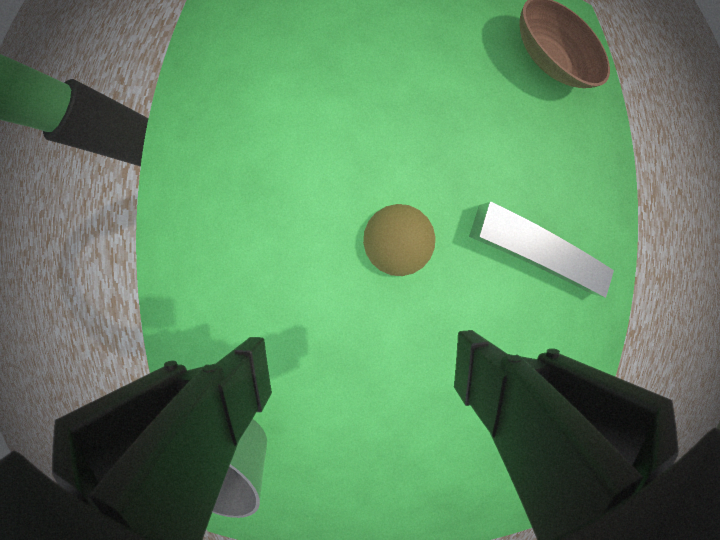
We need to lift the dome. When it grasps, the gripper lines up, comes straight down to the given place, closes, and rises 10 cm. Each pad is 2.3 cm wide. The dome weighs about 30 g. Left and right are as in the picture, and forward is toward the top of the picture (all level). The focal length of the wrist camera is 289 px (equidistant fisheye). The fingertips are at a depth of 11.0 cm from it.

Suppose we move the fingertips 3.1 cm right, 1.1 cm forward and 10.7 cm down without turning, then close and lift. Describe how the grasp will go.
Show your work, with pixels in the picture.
Open fingertips: [349, 293] and [449, 289]
Their height above the table: 1.6 cm
Way in: clear.
Between the pads: nothing. They close 0.3 cm to the side of it.
Answer: The fingers miss it, and close on air.

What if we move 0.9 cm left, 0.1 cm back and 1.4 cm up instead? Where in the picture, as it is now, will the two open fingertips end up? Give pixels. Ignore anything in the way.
[236, 381] and [444, 379]

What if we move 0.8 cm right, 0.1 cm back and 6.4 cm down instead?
[311, 325] and [435, 320]
